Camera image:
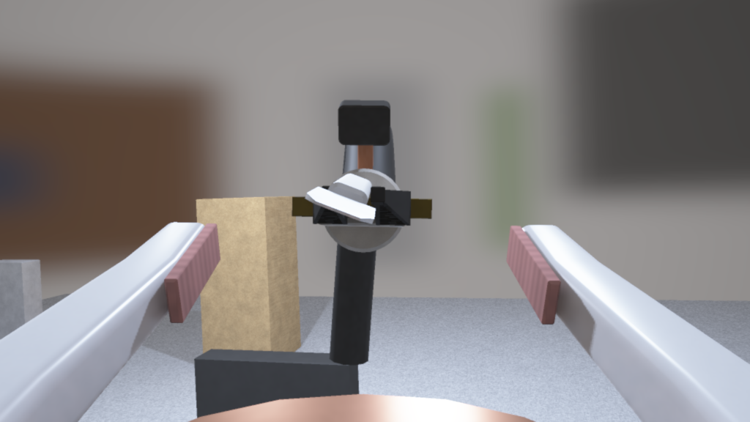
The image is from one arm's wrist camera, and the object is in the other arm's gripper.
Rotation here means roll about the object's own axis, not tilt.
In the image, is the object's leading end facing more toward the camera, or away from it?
toward

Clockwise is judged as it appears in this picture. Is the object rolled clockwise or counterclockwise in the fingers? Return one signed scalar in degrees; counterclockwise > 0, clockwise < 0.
-20

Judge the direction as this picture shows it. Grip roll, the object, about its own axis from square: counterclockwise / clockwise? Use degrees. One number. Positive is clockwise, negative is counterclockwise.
20

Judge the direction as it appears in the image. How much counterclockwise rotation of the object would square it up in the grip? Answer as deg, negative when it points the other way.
20
